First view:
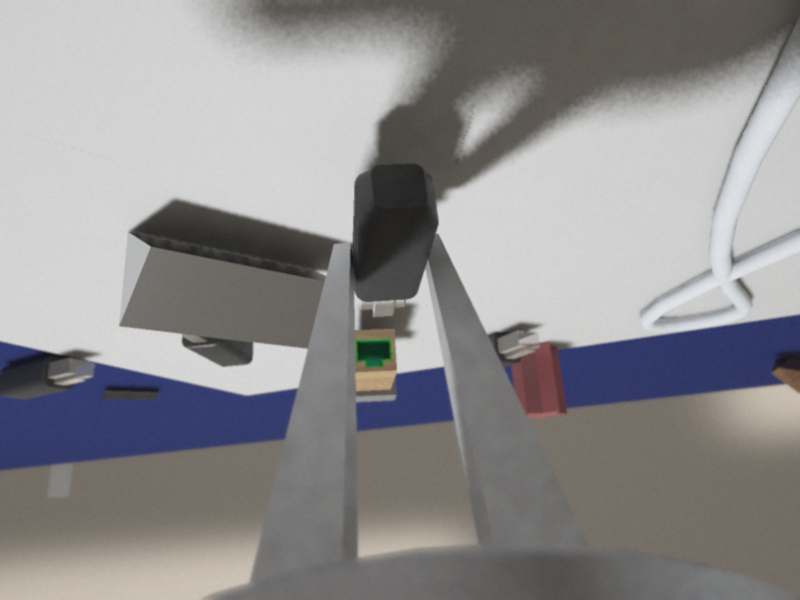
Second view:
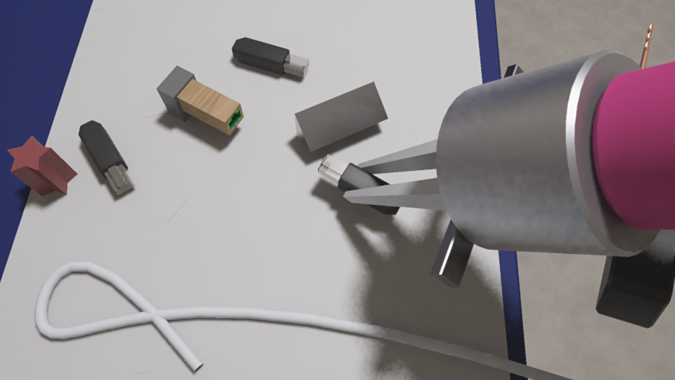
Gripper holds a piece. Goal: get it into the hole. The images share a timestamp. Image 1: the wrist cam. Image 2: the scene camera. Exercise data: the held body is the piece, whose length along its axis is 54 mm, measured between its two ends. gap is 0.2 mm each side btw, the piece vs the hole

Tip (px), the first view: [381, 297]
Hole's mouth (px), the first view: [373, 350]
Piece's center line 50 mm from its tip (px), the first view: [397, 197]
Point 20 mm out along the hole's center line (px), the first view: [376, 335]
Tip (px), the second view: [322, 163]
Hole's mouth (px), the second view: [234, 119]
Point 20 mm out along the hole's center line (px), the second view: [261, 133]
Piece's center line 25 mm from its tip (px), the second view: [358, 183]
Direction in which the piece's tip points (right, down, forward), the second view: [-0.86, -0.48, 0.15]
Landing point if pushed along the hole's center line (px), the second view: [234, 117]
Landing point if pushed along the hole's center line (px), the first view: [372, 355]

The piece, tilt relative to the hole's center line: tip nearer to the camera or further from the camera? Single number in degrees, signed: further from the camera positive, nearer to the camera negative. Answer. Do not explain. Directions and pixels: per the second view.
-2

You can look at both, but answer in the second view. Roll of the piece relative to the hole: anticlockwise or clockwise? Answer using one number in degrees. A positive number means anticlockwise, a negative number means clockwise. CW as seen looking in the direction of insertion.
+2

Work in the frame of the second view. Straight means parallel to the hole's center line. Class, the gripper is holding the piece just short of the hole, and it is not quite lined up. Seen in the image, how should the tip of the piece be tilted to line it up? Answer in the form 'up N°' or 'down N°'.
down 2°

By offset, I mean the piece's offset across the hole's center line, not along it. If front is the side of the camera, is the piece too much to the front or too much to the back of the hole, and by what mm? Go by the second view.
Too much to the front, 1 mm.

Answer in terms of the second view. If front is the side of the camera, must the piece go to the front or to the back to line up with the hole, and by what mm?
To the back, 1 mm.
